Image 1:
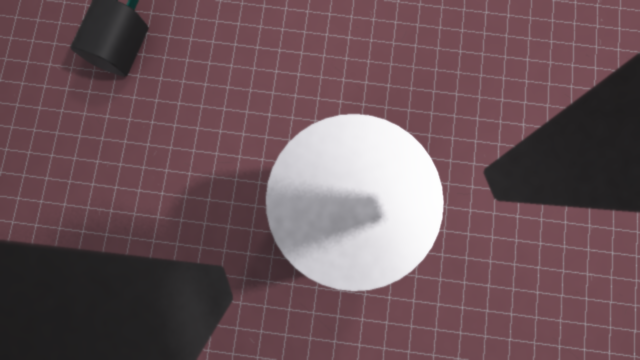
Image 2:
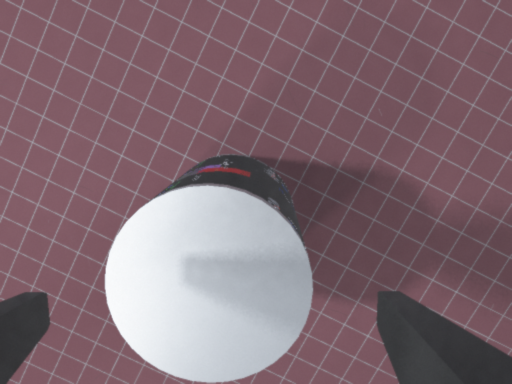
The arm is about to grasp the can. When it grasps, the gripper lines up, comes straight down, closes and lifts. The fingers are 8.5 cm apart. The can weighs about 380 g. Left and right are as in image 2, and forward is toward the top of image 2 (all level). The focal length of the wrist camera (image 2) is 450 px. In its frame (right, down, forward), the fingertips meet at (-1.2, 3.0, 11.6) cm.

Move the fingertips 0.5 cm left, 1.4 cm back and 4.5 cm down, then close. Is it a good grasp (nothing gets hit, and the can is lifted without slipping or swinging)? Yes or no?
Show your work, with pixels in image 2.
Open fingertips: (96, 289) and (330, 288)
Their height above the table: 10.7 cm
Way in: clear.
The fingers overlap it by 0.3 cm from their tips.
Width at the pads: 7.3 cm
Once gripped, the pads press on it head-on.
Weight: about 380 g
Center of mass: (223, 242), 0.2 cm horizontally from the middle of where it's gripped
The pads can hold that.
Answer: Yes
